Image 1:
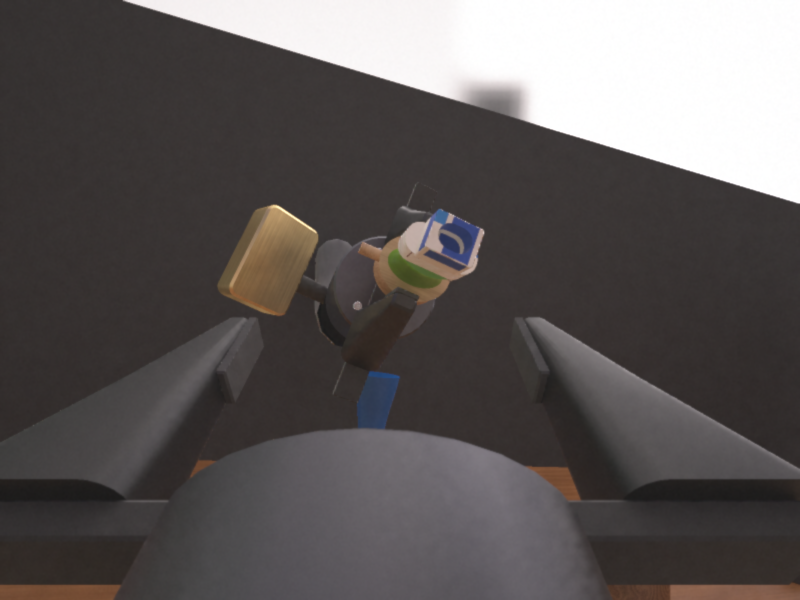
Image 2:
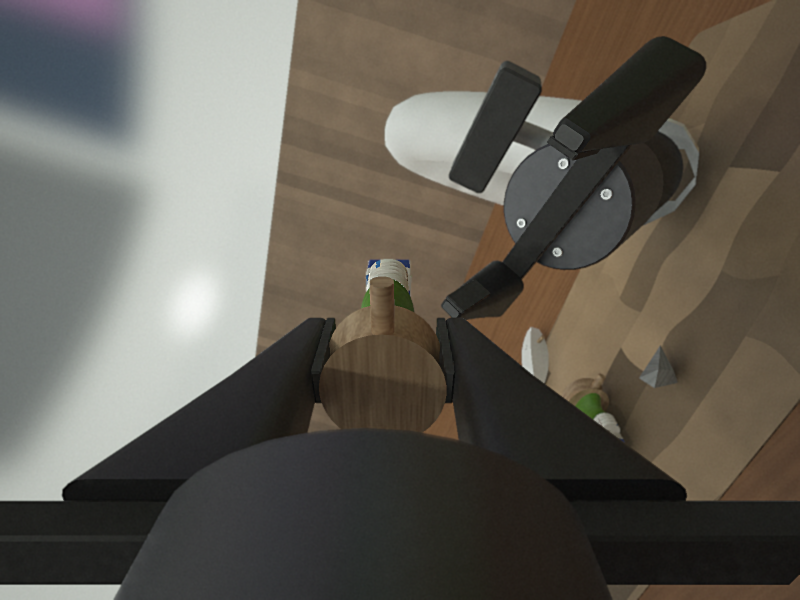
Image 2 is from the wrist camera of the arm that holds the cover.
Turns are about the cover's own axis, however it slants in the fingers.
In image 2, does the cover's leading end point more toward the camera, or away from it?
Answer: away
